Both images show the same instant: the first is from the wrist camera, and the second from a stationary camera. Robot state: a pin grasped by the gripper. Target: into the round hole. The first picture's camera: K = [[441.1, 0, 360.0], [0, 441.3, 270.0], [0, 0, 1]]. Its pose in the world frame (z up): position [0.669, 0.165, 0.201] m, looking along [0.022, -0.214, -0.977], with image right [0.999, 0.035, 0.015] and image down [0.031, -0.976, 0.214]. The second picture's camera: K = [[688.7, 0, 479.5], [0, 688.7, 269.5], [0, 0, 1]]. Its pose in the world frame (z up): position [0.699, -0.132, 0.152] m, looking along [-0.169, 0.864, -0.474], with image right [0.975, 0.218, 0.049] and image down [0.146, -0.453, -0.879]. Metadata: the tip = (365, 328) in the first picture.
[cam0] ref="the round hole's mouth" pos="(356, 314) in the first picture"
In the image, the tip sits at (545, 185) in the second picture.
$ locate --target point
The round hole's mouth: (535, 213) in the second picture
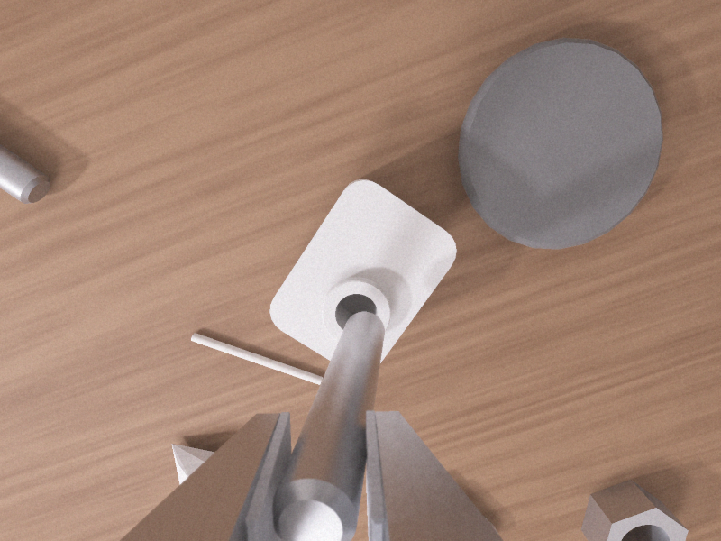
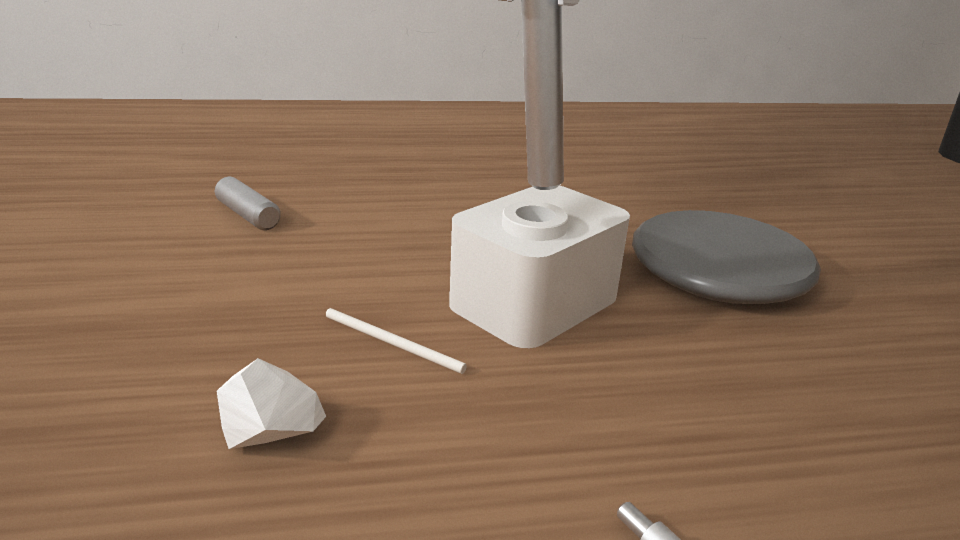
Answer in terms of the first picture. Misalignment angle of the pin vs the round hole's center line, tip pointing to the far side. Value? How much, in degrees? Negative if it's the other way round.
1
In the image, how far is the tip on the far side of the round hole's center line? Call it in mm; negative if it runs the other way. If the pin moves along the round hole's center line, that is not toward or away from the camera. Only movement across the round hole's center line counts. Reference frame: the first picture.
1.3
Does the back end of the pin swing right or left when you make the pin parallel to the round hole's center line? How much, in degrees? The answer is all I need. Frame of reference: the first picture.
right, 7°
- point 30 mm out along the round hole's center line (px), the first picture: (356, 345)
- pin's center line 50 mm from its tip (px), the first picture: (345, 401)
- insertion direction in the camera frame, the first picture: [-0.01, -0.21, 0.98]
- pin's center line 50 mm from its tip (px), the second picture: (542, 49)
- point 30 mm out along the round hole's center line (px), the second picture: (542, 139)
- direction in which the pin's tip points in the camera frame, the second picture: [0.07, 0.89, 0.45]
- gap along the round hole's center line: 12.4 mm
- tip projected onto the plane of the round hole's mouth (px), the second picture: (542, 215)
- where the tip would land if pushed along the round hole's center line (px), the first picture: (364, 317)
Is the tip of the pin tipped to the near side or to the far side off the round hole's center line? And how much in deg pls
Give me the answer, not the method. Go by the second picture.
near side, 1°
